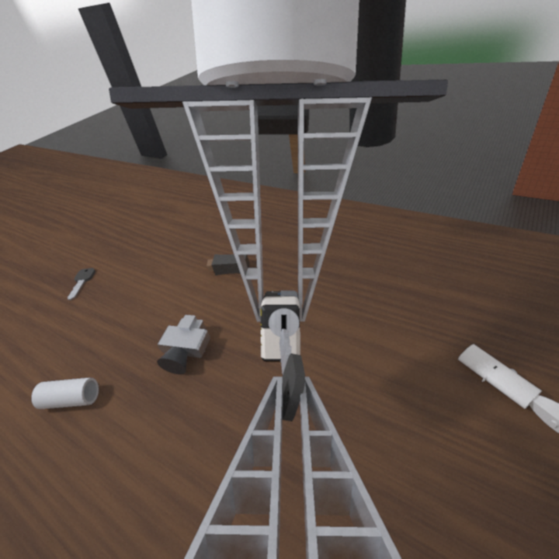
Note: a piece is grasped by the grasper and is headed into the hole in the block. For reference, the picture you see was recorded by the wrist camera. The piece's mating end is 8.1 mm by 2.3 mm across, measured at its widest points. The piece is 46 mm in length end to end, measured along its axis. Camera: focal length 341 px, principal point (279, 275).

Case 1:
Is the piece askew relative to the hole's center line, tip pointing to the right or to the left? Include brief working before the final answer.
Tip at (283, 332)
30 mm back along its center line: (289, 374)
If it were straight, that would be at (282, 361)
The difference has a component of 7.2 px to the right
At about 2.8 px/mm, that's 7.2 / 2.8 = 2.6 mm
Its rear end leans asin(2.6 / 30) = 5° that way, so its tip points to the left
Final answer: left
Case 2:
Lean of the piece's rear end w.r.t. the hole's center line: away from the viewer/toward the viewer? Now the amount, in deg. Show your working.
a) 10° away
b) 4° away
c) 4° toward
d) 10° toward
Tip at (283, 332)
30 mm back along its center line: (289, 374)
If it were straight, that would be at (282, 361)
The difference has a component of 13.5 px away from the viewer
At about 2.62 px/mm, that's 13.5 / 2.62 = 5.2 mm
Its rear end leans asin(5.2 / 30) = 10° that way, so its tip points toward the viewer
Final answer: a
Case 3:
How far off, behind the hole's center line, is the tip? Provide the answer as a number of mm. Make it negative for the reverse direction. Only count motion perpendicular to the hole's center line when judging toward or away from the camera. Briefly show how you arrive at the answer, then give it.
Tip at (283, 332), hole at (283, 323)
Gap along the axis ≈ 8.6 mm
Pushed straight in, it lands at (283, 325)
Its miss has a component of 2.8 px away from the viewer
Scale that way ≈ 2.06 px/mm
Offset = 2.8 / 2.06 = 1.4 mm
Final answer: +1.4
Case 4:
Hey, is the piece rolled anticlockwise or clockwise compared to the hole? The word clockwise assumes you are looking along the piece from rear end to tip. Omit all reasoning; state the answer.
clockwise
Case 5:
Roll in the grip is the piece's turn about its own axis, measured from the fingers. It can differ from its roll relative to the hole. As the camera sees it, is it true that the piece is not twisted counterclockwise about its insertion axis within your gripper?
Yes
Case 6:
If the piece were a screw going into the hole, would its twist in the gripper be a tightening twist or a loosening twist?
It would be a tightening twist of 16 degrees.
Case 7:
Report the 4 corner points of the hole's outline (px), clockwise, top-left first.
(280, 314), (286, 314), (287, 331), (281, 332)
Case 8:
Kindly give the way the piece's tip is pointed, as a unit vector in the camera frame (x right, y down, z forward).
[-0.06, -0.35, 0.94]
